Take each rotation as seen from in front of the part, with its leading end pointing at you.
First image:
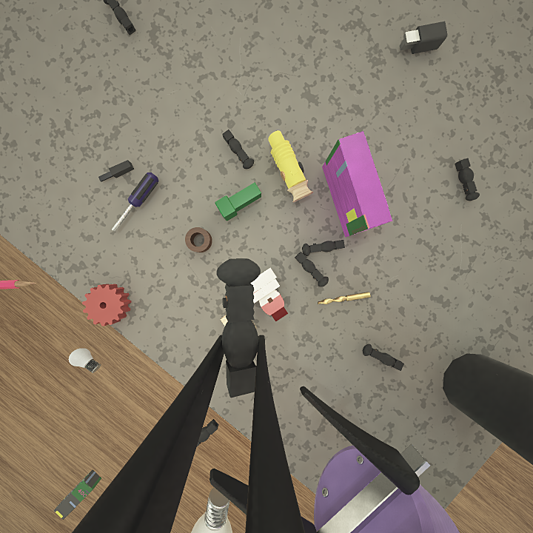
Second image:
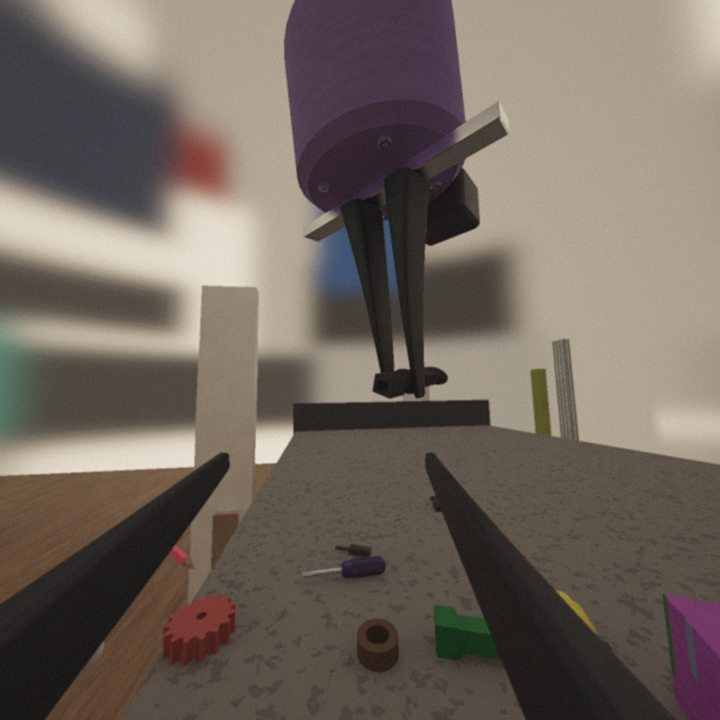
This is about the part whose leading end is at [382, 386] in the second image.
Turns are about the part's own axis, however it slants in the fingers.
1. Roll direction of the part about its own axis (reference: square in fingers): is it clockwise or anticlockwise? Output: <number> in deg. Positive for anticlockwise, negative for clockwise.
-19.8
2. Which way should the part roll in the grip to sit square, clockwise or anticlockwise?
anticlockwise
